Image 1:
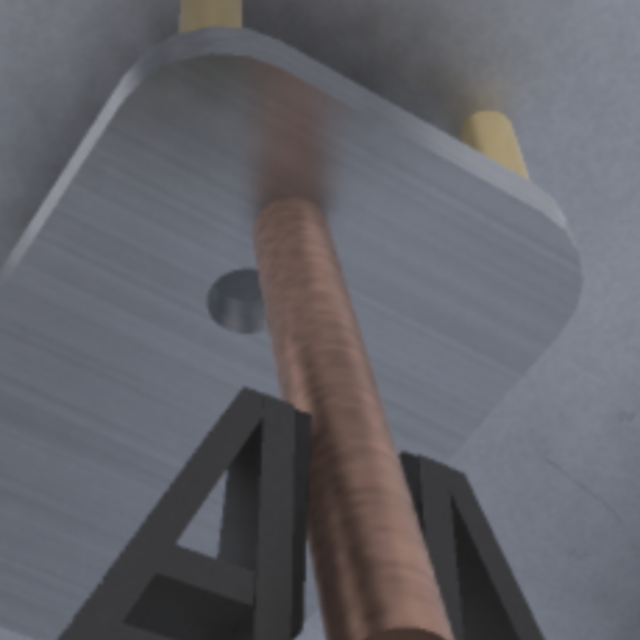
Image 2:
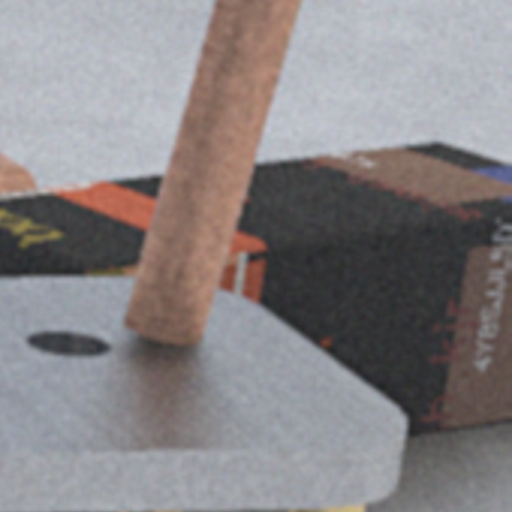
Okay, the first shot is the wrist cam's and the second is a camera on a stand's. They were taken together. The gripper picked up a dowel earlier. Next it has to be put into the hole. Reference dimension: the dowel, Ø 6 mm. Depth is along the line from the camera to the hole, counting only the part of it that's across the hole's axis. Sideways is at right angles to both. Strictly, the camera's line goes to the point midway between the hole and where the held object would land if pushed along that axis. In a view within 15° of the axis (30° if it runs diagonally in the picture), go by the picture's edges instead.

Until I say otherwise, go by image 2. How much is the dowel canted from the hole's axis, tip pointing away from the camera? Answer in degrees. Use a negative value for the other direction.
-4

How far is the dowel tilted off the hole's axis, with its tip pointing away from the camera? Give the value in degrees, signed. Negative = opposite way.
-4

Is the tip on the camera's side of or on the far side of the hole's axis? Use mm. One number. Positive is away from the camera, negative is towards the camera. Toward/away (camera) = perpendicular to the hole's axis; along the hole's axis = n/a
4

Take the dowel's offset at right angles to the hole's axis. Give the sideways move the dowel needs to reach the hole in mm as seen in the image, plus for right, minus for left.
-7 mm

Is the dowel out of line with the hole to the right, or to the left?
right

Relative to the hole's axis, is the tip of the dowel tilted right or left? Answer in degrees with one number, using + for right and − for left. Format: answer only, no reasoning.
-8

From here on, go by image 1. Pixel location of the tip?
[290, 233]

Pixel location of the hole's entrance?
[247, 301]

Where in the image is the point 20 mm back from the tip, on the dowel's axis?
[322, 366]

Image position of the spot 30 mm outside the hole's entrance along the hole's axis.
[249, 587]

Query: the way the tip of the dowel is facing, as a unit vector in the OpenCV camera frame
[-0.13, -0.40, 0.91]

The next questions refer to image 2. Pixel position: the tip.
[161, 332]

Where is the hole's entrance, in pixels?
[68, 344]

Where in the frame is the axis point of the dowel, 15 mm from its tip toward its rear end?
[216, 145]

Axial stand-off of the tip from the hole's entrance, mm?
1 mm

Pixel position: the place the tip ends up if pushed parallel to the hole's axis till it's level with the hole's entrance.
[160, 340]

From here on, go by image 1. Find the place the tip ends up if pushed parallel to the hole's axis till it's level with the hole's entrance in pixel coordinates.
[290, 229]

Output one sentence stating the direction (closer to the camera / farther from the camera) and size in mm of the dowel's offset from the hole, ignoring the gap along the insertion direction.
The dowel is 7 mm closer to the camera.

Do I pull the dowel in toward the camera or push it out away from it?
Push it out away from the camera, 7 mm.
